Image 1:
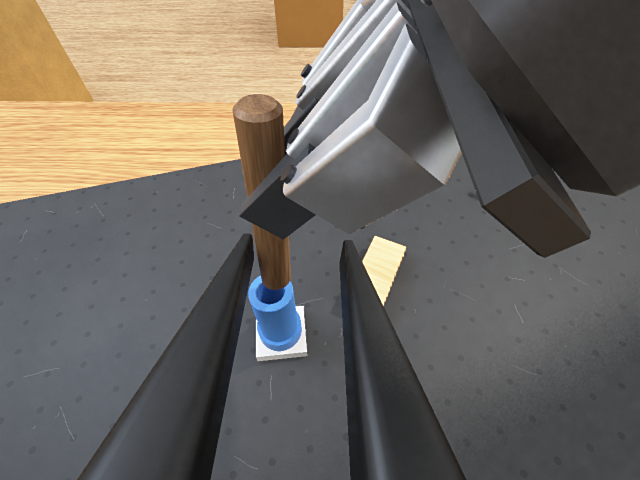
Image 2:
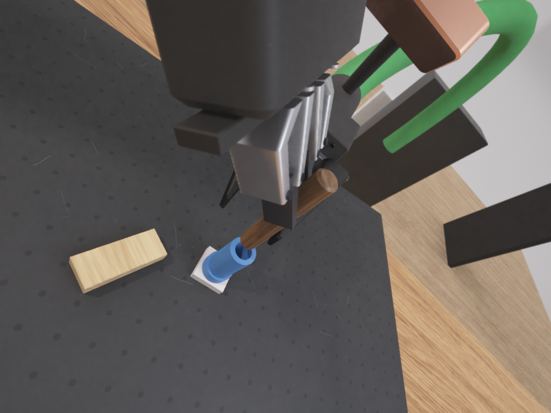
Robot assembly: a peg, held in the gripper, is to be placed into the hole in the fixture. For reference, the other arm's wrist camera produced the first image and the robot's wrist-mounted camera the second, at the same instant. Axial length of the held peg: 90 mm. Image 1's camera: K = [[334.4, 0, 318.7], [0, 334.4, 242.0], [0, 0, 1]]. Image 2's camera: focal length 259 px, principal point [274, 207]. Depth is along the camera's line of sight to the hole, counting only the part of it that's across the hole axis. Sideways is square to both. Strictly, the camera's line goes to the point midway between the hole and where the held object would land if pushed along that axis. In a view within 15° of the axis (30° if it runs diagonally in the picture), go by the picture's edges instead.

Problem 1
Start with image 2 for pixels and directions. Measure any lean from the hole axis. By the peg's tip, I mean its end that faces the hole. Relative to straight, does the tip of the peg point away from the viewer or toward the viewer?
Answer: away
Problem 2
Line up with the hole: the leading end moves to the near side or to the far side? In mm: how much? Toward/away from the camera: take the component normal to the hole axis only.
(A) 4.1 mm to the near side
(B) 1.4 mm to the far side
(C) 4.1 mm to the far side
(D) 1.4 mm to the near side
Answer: B
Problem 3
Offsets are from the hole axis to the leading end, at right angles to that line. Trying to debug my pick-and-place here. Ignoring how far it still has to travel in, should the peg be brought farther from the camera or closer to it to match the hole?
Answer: Farther
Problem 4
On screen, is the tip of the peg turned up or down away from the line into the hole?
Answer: down
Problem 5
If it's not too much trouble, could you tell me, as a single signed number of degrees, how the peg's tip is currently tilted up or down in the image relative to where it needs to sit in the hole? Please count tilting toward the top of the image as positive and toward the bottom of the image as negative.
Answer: -2°
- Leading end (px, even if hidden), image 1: [276, 279]
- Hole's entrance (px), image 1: [270, 291]
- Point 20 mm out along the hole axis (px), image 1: [265, 270]
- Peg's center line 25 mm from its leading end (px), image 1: [272, 247]
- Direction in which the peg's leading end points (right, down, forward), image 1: [-0.04, 0.63, 0.77]
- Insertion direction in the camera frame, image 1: [0.01, 0.60, 0.80]
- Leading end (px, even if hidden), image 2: [247, 241]
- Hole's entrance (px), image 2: [243, 250]
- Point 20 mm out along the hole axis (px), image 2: [257, 241]
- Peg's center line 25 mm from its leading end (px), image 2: [264, 228]
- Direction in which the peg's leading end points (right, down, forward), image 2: [-0.53, 0.45, 0.72]
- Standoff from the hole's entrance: 12.3 mm
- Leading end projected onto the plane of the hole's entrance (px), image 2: [239, 246]
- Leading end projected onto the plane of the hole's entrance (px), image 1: [279, 291]
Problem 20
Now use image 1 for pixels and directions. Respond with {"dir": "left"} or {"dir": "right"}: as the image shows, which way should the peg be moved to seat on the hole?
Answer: {"dir": "left"}
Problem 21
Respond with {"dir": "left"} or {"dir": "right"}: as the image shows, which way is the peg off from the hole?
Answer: {"dir": "right"}
